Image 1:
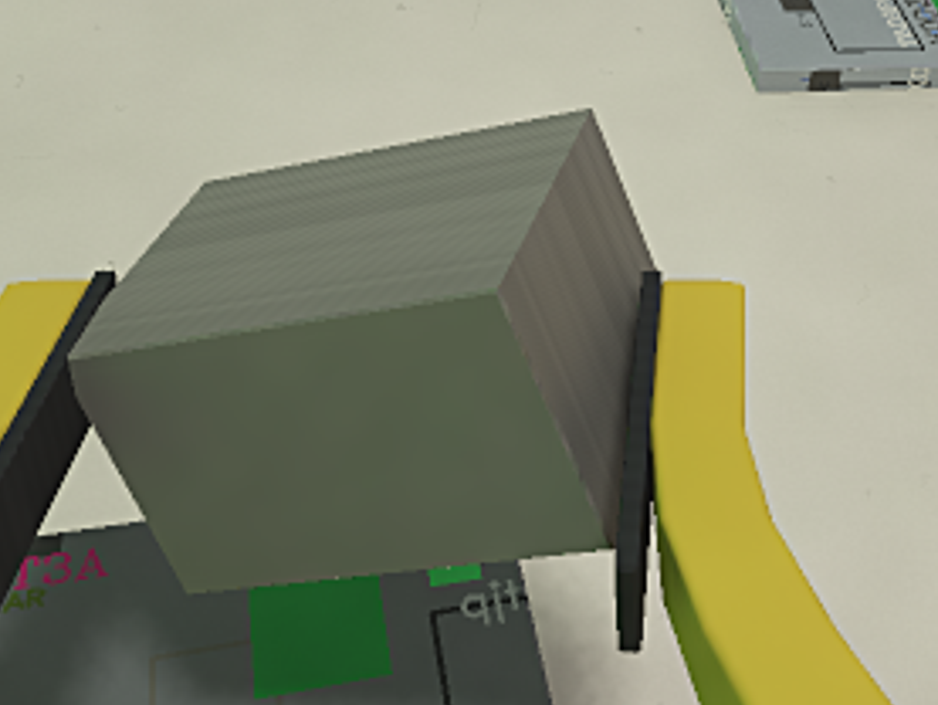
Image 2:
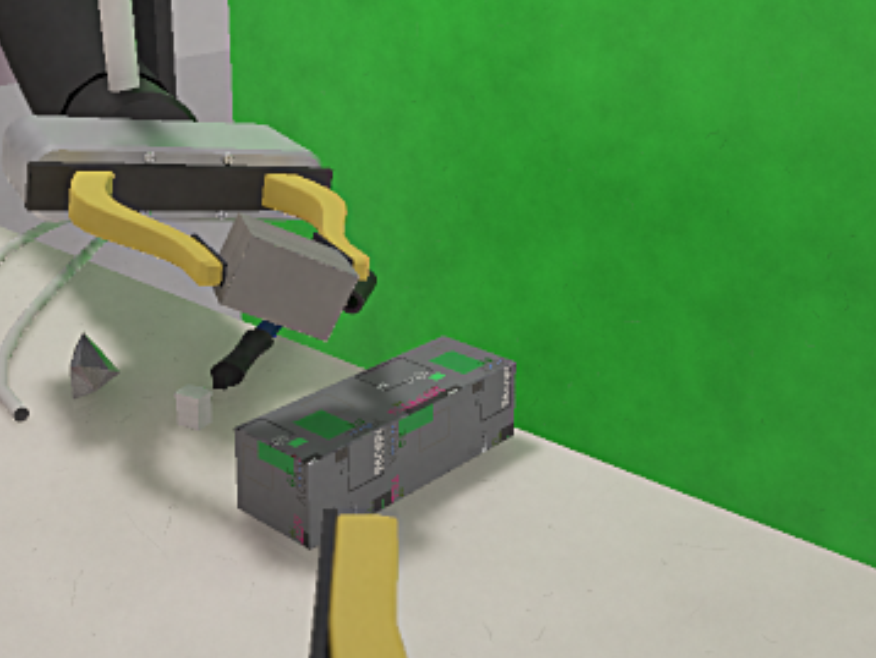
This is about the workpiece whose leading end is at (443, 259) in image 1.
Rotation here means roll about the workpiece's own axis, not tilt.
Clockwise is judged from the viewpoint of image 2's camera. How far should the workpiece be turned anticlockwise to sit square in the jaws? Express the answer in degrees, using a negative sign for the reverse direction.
18

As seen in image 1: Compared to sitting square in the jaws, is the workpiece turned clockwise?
No

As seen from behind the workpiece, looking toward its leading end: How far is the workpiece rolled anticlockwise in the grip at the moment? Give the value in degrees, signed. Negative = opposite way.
18

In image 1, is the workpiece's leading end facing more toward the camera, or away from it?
Away

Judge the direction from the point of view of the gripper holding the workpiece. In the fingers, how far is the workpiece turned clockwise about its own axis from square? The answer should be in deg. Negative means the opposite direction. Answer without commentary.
-18
